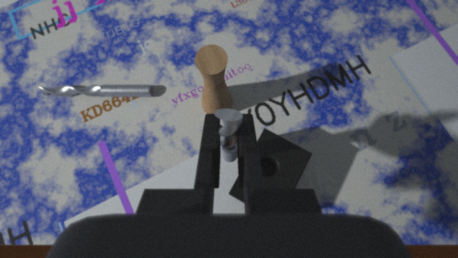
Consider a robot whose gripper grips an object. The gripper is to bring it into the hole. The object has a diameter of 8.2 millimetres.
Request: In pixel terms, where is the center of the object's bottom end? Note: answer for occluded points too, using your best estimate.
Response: [230, 154]
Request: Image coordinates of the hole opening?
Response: [268, 166]
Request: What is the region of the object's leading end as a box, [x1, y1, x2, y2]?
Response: [224, 148, 236, 160]
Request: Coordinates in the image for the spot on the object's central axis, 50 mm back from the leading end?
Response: [229, 133]
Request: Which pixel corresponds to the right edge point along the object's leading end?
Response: [236, 154]
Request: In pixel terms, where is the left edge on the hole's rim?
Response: [258, 166]
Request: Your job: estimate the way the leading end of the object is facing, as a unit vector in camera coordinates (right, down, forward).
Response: [0.01, 0.24, 0.97]
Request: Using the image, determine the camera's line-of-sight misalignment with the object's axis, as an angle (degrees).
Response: 8.8 degrees
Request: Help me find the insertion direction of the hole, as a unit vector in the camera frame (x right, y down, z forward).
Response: [0.01, 0.25, 0.97]
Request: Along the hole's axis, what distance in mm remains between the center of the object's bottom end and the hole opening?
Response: Can't tell exactly from nearly end-on: probably 0 to 10 mm. A side view would settle it.
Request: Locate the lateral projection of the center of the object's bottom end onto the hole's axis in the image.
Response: [268, 165]
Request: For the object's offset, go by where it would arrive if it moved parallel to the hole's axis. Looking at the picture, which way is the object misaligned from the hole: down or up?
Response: Up
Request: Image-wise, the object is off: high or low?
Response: High
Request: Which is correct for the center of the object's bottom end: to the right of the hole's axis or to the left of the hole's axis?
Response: left
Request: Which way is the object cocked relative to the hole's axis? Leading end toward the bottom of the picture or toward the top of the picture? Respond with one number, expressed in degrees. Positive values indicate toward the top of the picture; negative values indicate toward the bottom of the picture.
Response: 0.4
